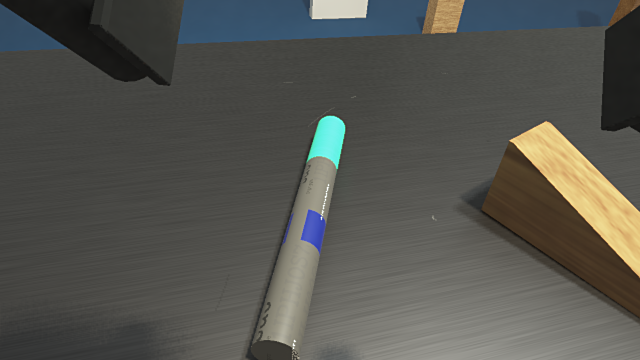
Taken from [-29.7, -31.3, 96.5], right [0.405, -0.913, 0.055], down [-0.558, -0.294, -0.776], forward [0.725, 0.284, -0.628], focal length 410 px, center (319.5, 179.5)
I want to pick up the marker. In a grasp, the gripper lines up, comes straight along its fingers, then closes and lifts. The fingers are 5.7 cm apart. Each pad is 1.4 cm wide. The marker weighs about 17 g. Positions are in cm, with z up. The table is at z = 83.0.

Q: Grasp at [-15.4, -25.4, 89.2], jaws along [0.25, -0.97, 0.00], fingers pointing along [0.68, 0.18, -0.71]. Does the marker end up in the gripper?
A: No.
